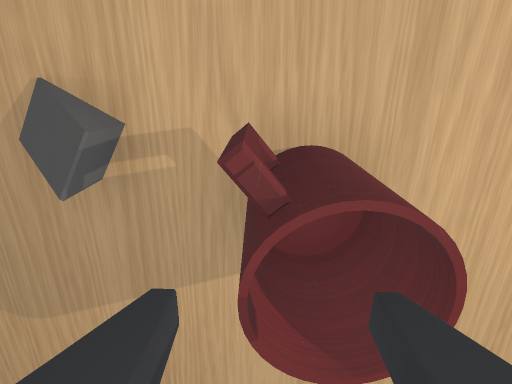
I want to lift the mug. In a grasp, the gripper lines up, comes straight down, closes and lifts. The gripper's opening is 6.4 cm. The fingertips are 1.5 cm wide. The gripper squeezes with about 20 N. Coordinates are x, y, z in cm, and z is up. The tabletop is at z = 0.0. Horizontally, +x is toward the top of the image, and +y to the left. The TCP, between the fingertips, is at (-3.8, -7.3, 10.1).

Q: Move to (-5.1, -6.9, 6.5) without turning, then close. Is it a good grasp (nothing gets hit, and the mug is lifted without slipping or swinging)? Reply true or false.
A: true

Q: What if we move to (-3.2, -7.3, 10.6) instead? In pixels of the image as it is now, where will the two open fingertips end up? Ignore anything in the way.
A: (173, 303) and (379, 306)

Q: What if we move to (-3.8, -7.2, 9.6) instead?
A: (180, 295) and (363, 298)

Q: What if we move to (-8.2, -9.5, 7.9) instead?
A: (247, 349) and (387, 351)

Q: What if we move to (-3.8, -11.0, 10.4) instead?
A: (291, 313) and (490, 316)

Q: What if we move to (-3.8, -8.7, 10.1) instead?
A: (222, 306) and (415, 309)

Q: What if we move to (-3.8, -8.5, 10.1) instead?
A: (216, 306) and (409, 309)

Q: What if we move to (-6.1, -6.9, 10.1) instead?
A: (174, 358) and (353, 361)

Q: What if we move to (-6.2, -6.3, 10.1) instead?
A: (158, 360) and (335, 363)
